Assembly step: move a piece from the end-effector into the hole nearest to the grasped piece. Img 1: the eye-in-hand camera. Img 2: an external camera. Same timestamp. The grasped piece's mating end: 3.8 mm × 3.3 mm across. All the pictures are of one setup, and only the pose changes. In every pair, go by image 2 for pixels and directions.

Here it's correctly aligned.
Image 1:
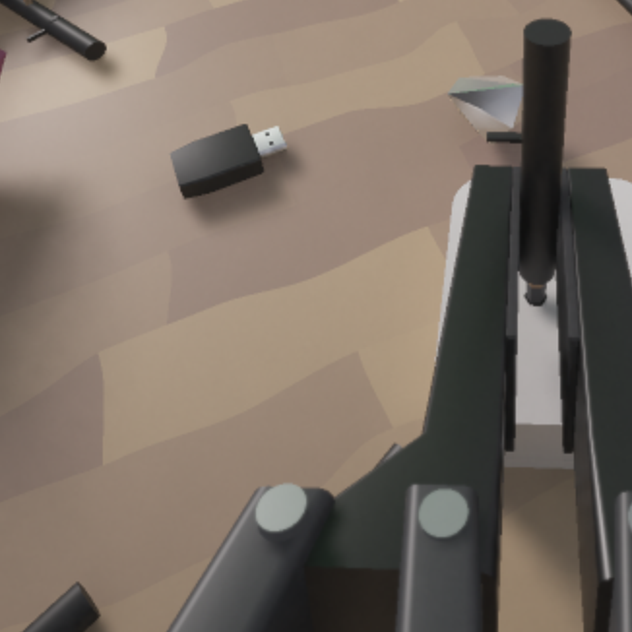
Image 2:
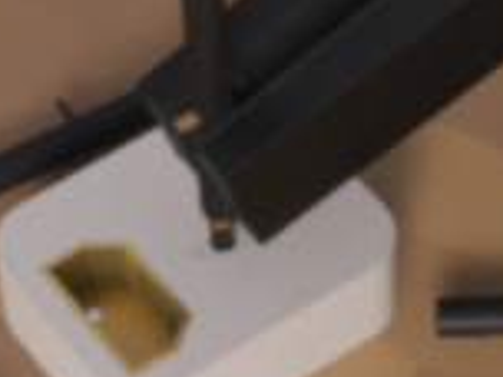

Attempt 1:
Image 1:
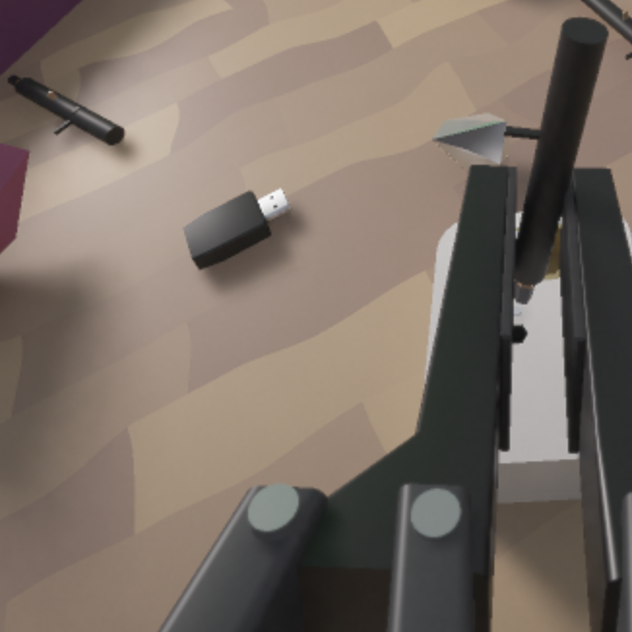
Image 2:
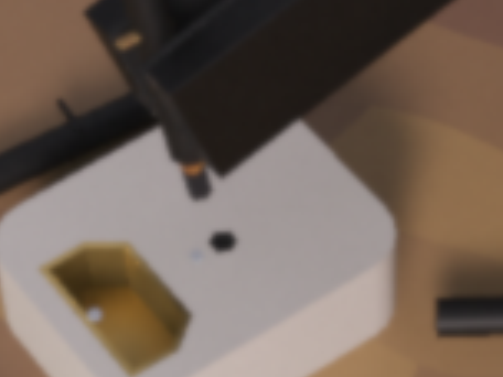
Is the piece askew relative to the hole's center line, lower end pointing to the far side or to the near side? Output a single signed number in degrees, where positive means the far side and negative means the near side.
-13

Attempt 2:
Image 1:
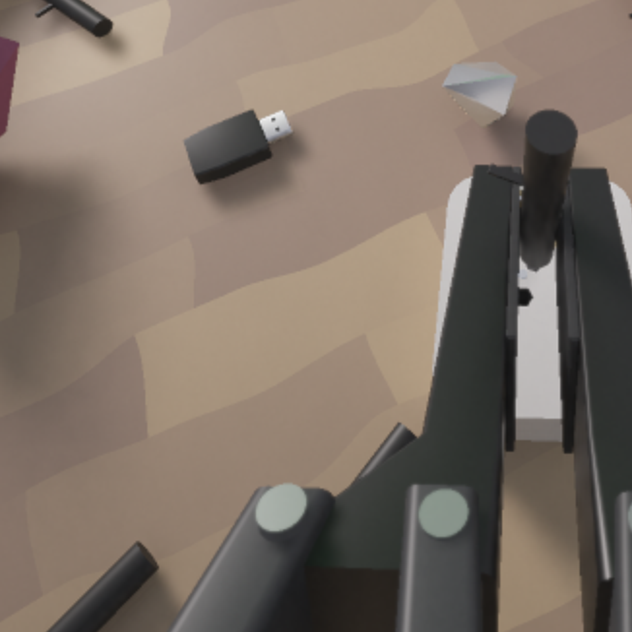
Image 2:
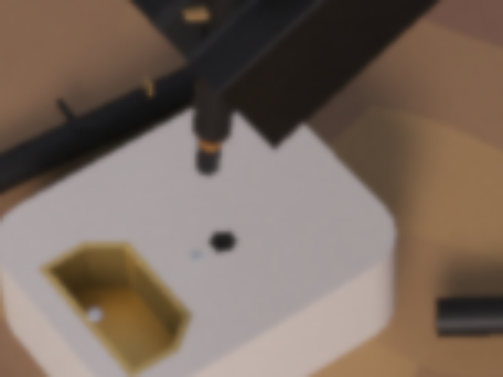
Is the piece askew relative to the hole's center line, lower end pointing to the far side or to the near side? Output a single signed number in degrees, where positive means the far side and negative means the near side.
-6
